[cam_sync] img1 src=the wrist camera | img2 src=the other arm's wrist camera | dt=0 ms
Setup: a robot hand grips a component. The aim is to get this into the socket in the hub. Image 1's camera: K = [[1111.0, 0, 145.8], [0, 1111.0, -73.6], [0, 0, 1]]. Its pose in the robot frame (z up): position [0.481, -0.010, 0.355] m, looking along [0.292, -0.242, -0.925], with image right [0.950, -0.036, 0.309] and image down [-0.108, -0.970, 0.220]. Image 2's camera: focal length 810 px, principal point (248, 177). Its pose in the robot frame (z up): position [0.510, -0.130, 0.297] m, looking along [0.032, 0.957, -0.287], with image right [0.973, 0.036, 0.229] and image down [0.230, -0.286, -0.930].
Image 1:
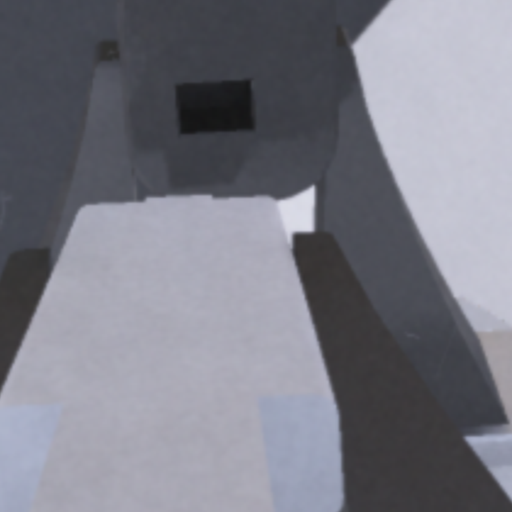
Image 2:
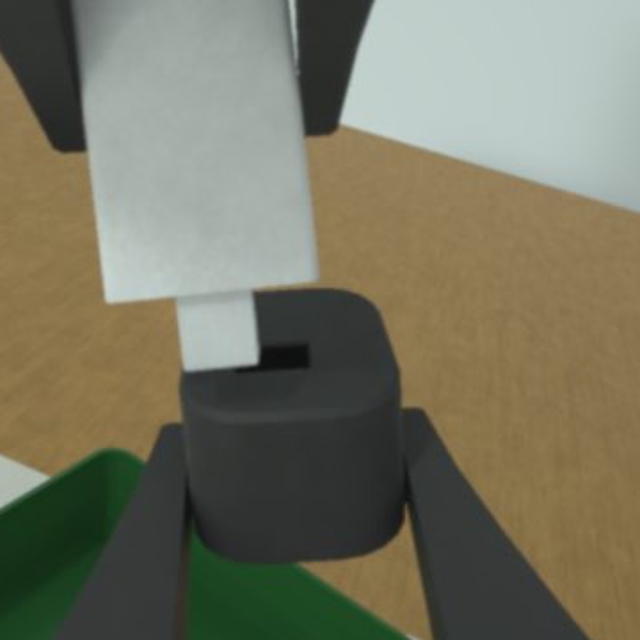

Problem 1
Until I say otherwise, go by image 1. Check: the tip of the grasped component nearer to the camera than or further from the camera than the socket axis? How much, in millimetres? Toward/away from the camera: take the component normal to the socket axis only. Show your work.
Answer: Image 1: tip at (180, 217), socket at (215, 108)
Image 2: tip at (222, 361), socket at (272, 356)
Let g be the gap along the axis, d the offset away from image 1's camera, and s the offset to the right in image 1
s ≈ -4.8 mm
In image 1 it looks 10.0 mm out along the axis: 0.38 g + 0.92 d + 0.05 s = 10.0
In image 2 it looks -0.1 mm out along the axis: 0.88 g - 0.47 d + 0.01 s = -0.1
Solving: g = 4.8 mm, d = 9.1 mm
So: further, 9.1 mm

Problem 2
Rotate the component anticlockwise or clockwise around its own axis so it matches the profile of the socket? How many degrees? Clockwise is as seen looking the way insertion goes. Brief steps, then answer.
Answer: Across its tip, its midline runs from (147, 219) to (213, 216)
Matched to the socket, that would run from (147, 219) to (213, 216)
So it's rolled about 0°
So: 0 degrees

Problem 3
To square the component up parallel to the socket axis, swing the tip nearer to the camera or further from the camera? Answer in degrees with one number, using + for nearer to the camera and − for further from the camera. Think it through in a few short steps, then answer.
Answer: If it were straight, the component would be seen about 28° from end-on
It's seen about 14° from end-on
Its back end leans 28 - 14 = 14° nearer to the camera, so its tip points further from the camera
So: 14

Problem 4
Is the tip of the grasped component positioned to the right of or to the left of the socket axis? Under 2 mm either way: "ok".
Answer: left

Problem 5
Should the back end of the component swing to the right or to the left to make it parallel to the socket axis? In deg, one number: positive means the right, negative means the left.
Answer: 1
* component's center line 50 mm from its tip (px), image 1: (164, 452)
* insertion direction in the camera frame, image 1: [0.00, -0.22, 0.97]
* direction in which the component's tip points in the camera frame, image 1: [0.05, 0.00, 1.00]
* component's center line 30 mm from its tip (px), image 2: (185, 31)
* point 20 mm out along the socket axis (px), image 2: (257, 170)
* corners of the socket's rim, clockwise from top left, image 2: (236, 346), (306, 342), (310, 366), (235, 371)
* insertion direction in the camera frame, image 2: [0.08, 0.96, 0.26]
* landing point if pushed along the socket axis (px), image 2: (227, 408)
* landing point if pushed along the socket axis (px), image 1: (178, 195)
